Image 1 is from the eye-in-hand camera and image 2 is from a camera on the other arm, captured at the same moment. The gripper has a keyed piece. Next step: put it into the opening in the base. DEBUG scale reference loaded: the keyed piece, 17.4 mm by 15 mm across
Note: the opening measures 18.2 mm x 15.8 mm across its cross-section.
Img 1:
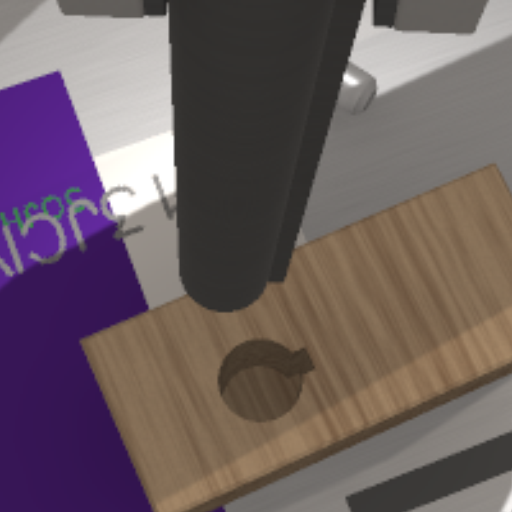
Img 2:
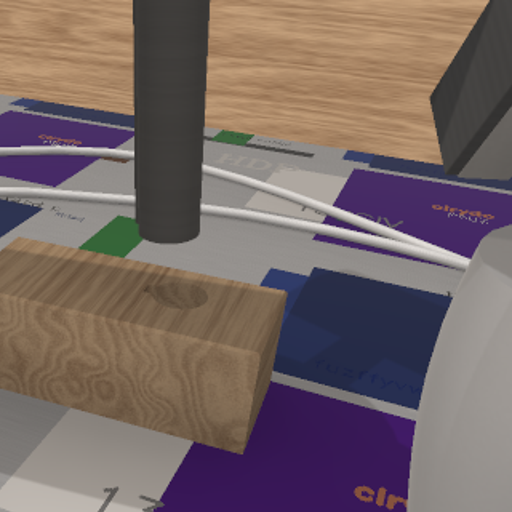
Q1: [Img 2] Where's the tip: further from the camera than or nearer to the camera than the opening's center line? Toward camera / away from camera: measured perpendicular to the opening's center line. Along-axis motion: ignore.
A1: nearer
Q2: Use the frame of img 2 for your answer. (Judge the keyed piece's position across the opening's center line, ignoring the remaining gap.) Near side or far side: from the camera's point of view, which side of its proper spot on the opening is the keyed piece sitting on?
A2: Near side
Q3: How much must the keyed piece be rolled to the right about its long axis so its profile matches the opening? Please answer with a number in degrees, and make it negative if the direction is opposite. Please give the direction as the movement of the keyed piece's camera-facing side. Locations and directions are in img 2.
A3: 26
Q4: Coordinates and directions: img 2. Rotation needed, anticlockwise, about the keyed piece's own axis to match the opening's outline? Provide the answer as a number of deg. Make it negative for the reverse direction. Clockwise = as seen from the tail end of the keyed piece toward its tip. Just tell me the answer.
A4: 26
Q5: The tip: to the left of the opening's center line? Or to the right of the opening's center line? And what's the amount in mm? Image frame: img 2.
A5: left, 4.4 mm
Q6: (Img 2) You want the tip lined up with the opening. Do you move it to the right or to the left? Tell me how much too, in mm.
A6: right, 4.4 mm
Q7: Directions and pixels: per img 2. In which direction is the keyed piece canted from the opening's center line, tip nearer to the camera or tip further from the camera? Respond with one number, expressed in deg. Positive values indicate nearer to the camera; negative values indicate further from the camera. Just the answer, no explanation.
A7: 1
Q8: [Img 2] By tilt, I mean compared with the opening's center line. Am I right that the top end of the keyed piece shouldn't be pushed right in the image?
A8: No
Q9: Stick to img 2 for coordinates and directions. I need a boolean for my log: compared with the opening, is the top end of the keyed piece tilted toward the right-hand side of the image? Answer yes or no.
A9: no
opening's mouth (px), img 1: (260, 380)
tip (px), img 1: (224, 268)
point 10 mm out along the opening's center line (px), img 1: (260, 370)
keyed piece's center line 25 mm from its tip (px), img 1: (229, 215)
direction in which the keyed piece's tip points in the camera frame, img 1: [-0.11, 0.22, 0.97]
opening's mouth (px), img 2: (180, 295)
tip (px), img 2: (168, 231)
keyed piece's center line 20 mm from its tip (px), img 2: (170, 149)
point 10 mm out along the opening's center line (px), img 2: (183, 263)
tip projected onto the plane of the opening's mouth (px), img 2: (161, 320)
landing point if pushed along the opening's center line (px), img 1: (227, 305)
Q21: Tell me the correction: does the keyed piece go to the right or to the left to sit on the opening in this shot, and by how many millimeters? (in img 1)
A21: To the right, 6.2 millimeters
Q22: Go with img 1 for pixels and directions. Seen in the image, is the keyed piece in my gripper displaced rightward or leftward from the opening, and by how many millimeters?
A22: Leftward, 6.2 mm
